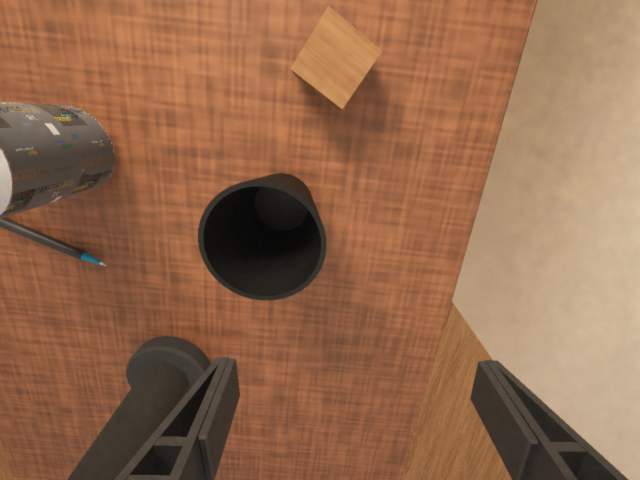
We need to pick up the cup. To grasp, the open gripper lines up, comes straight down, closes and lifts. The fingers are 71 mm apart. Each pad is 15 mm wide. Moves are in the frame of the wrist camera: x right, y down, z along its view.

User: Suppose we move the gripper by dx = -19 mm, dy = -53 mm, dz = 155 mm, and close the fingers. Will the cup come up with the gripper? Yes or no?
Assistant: Yes

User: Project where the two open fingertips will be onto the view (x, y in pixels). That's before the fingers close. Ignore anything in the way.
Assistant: (264, 224) and (355, 225)
